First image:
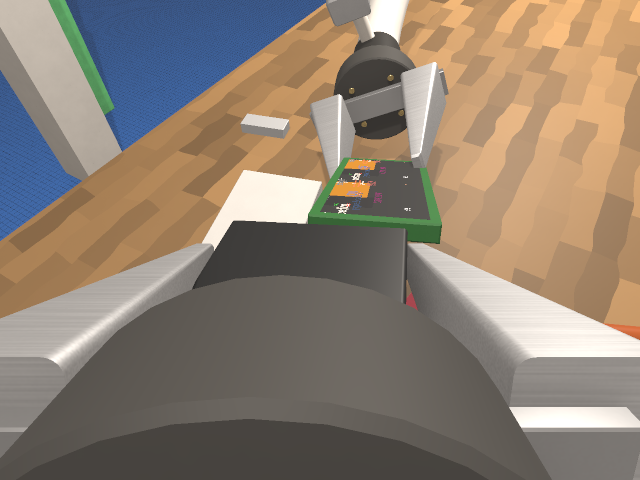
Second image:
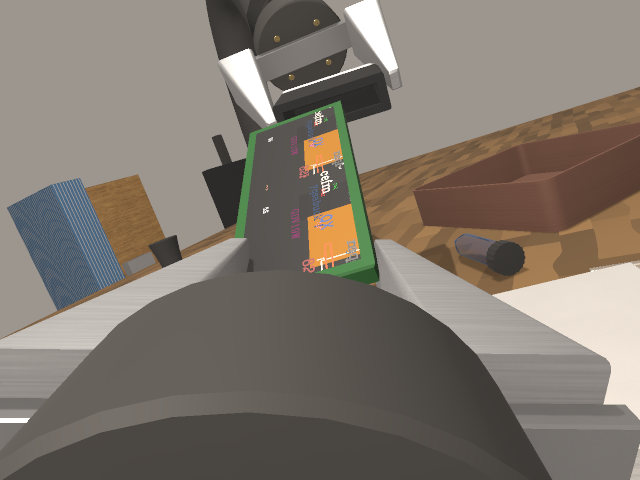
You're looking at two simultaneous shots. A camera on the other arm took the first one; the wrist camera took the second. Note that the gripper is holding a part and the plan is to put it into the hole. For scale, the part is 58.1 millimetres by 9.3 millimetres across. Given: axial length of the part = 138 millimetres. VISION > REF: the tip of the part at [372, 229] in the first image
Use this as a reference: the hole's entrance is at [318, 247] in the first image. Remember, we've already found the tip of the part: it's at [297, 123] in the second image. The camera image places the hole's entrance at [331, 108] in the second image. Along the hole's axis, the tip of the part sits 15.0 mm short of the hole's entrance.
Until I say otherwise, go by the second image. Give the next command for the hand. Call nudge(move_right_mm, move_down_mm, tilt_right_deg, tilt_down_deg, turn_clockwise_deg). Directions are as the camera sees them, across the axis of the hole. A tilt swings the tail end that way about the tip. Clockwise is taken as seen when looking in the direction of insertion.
nudge(20.6, -6.1, -5, -13, 2)

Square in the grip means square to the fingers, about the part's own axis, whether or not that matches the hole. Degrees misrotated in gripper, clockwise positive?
-20°

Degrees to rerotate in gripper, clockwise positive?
+20°
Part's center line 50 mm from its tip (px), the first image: [378, 198]
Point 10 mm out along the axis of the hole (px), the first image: [322, 234]
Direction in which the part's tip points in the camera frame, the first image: [-0.16, 0.34, -0.93]
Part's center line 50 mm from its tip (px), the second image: [298, 167]
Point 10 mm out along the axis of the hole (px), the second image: [331, 111]
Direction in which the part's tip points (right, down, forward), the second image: [-0.06, -0.64, 0.77]
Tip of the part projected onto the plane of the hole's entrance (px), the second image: [299, 117]
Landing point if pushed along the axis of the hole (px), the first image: [370, 249]
